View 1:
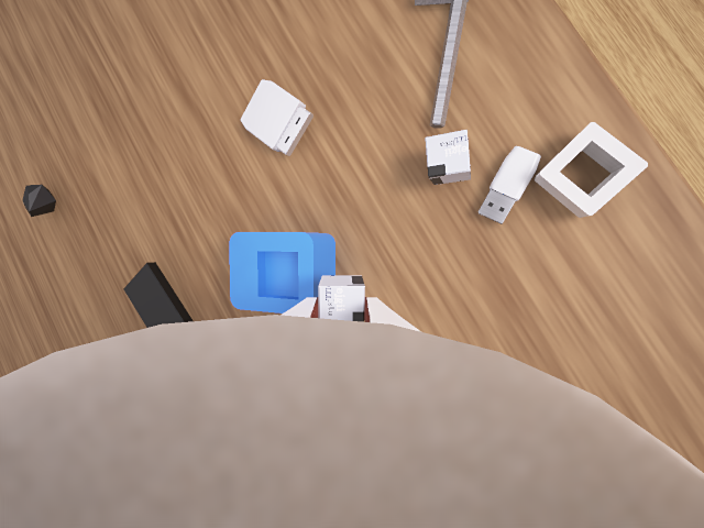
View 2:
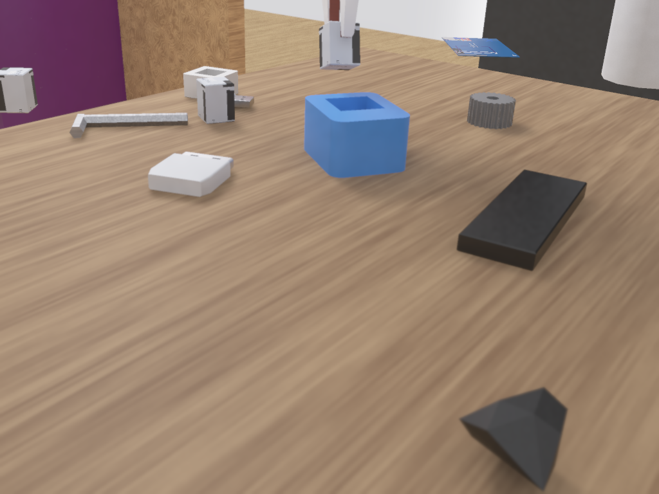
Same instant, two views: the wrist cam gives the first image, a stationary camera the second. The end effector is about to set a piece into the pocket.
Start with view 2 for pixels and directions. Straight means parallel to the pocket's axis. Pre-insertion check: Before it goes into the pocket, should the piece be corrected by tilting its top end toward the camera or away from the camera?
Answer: Its top end should be tilted 21.2° toward the camera.

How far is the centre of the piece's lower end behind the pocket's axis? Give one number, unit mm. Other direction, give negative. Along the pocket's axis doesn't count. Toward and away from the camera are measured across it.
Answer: 38.0

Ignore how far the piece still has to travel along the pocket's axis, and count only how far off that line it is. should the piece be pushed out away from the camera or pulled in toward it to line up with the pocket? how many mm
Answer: pulled in toward the camera, 38.0 mm

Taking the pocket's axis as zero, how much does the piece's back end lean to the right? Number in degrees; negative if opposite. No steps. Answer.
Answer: -3.9

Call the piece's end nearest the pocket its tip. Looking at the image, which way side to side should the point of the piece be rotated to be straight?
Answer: Left

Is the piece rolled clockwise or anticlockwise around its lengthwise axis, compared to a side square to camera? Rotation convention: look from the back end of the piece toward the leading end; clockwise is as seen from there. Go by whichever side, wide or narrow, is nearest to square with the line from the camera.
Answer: anticlockwise

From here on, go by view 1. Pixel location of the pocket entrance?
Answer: [277, 274]

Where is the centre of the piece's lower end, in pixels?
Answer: [342, 294]

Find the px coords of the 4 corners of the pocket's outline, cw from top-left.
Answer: [257, 251], [298, 252], [298, 299], [257, 296]

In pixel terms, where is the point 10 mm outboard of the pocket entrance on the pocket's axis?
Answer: [266, 276]

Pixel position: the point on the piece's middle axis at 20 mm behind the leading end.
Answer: [341, 306]

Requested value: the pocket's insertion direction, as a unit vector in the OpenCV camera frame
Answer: [0.34, -0.07, 0.94]

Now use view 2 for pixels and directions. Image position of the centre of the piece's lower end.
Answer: [339, 67]

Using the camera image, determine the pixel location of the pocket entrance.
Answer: [354, 103]

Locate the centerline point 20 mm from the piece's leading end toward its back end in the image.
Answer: [339, 30]

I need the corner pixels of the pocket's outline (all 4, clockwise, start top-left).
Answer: [324, 98], [366, 96], [385, 108], [340, 111]

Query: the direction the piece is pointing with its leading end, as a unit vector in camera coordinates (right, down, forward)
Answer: [0.02, 1.00, 0.09]

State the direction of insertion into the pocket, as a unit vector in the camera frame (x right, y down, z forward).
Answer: [-0.03, 0.89, 0.45]

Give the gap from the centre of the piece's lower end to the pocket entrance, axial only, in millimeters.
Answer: 9.3 mm

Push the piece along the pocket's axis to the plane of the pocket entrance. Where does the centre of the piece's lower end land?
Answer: [339, 84]

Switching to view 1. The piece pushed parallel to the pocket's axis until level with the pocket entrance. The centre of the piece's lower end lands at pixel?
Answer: [349, 291]

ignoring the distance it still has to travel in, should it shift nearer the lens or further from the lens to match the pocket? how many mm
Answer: further from the lens, 35.3 mm

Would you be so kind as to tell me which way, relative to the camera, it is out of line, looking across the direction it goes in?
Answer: Toward the camera

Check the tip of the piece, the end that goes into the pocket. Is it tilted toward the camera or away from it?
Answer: Away from it
